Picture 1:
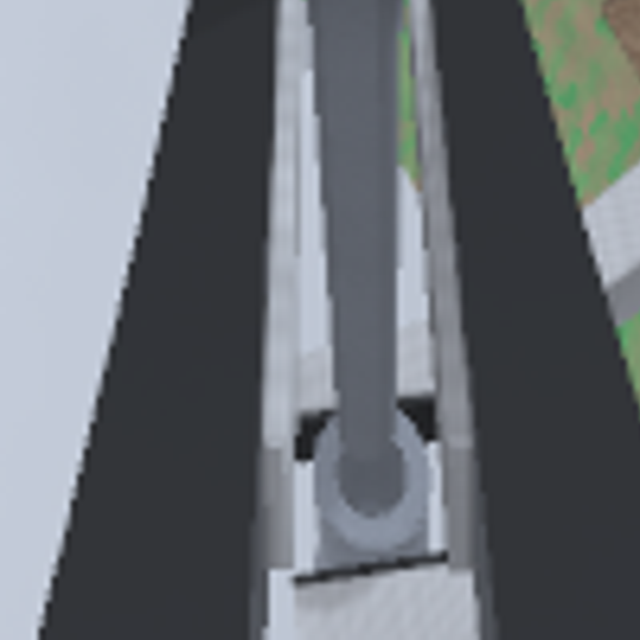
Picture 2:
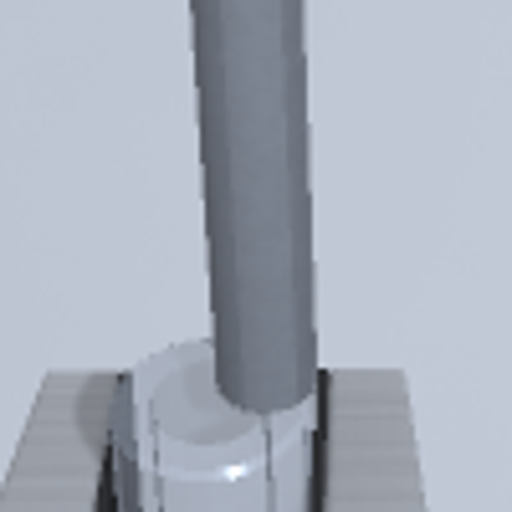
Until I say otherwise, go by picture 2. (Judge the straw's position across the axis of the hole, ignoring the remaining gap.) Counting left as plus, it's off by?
-3 mm
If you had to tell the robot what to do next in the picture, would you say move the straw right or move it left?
I'd say move it left.
